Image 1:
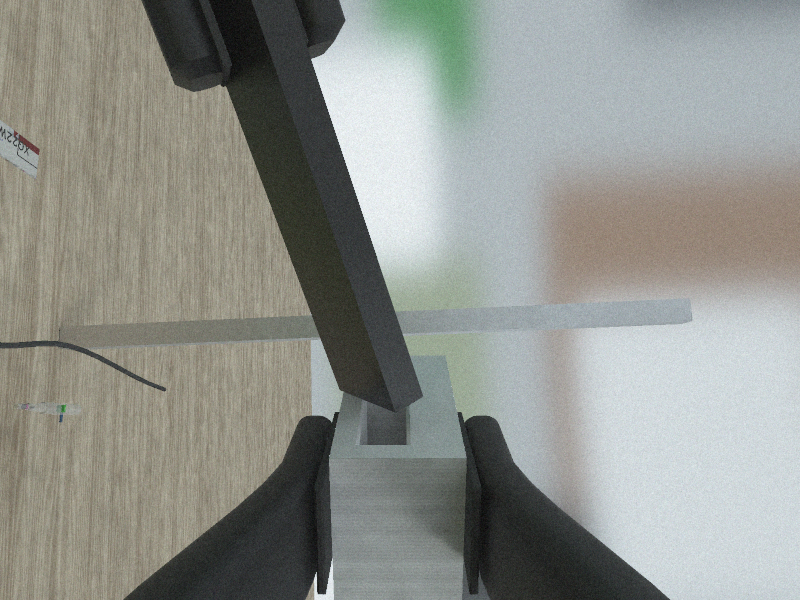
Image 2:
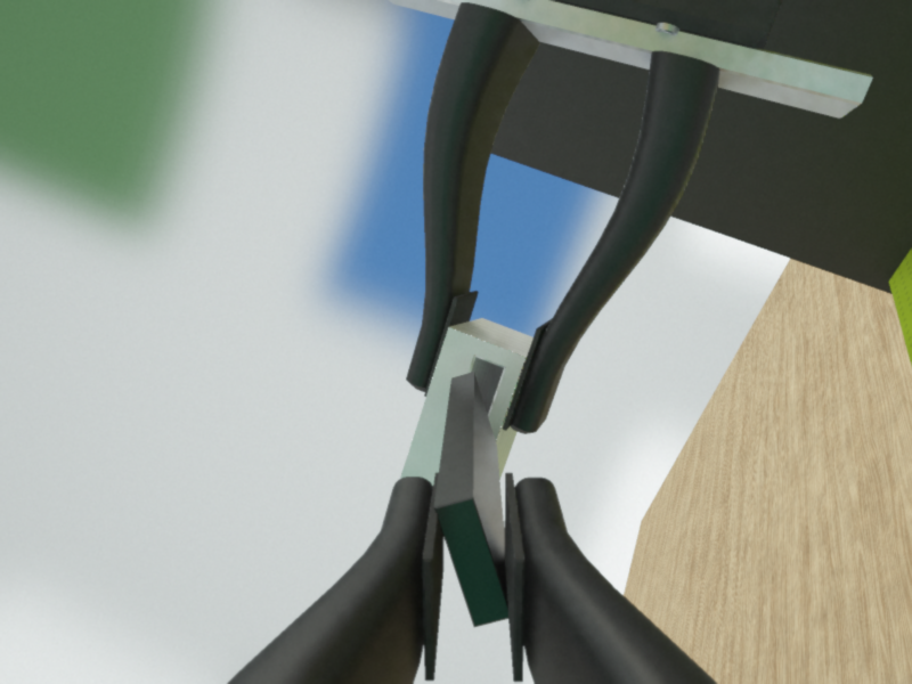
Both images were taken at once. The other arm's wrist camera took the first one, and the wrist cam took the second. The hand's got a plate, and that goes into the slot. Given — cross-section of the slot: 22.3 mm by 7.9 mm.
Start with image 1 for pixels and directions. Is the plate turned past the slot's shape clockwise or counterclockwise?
counterclockwise
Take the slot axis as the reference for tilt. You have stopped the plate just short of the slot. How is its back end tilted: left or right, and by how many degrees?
Left, 18°
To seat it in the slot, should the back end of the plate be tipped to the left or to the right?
right
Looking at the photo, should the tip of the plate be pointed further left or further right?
It should be pointed further left.
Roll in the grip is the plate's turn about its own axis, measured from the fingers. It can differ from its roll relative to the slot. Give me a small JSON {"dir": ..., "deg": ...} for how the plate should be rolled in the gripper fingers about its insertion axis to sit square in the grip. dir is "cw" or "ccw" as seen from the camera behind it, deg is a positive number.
{"dir": "cw", "deg": 16}
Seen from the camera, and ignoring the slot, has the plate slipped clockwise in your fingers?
No
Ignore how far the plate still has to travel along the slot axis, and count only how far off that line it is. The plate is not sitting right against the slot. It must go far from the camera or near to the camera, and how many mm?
Near to the camera, by 2 mm.
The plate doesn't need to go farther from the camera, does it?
No, it doesn't.
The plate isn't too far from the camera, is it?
Yes, it is.
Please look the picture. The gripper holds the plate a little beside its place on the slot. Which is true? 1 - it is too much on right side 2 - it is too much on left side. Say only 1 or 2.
2
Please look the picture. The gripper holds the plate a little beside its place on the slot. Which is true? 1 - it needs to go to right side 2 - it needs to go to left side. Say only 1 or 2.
1
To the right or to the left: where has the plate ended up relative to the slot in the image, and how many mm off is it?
To the left, 1 mm
